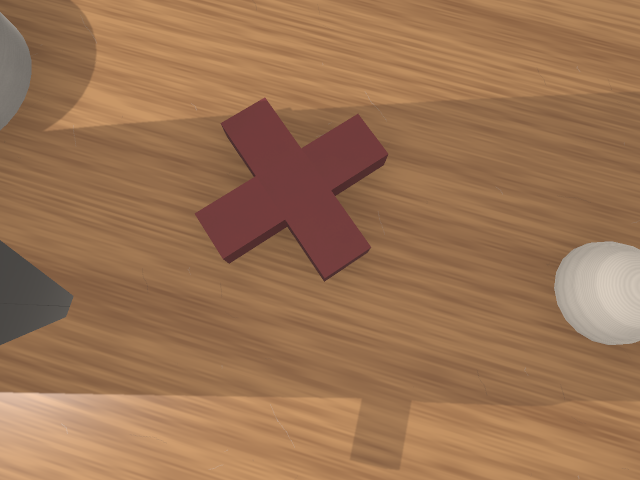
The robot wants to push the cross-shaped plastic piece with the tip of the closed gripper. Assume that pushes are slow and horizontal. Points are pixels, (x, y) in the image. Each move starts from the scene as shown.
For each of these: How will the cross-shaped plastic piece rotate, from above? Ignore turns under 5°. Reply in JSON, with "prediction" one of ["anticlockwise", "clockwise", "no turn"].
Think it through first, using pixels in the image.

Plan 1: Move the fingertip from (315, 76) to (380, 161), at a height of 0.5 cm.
Center of mass: (294, 188)
Looking along the push, its line passes 4.4 cm left of the center of mass.
Pushing on the left turns it clockwise.
Answer: {"prediction": "clockwise"}

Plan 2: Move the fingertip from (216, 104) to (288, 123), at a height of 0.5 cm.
Center of mass: (294, 188)
Looking along the push, its line passes 3.3 cm left of the center of mass.
Pushing on the left turns it clockwise.
Answer: {"prediction": "clockwise"}

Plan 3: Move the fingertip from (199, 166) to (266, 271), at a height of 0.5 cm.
Center of mass: (294, 188)
Looking along the push, its line passes 3.3 cm right of the center of mass.
Pushing on the right turns it counterclockwise.
Answer: {"prediction": "anticlockwise"}

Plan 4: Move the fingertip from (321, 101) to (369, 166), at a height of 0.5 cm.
Center of mass: (294, 188)
Looking along the push, its line passes 3.8 cm left of the center of mass.
Pushing on the left turns it clockwise.
Answer: {"prediction": "clockwise"}

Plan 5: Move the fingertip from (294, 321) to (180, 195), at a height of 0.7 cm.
Center of mass: (294, 188)
Looking along the push, its line passes 4.3 cm left of the center of mass.
Pushing on the left turns it clockwise.
Answer: {"prediction": "clockwise"}

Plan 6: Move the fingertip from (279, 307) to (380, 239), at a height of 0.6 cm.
Center of mass: (294, 188)
Looking along the push, its line passes 4.4 cm right of the center of mass.
Pushing on the right turns it counterclockwise.
Answer: {"prediction": "anticlockwise"}
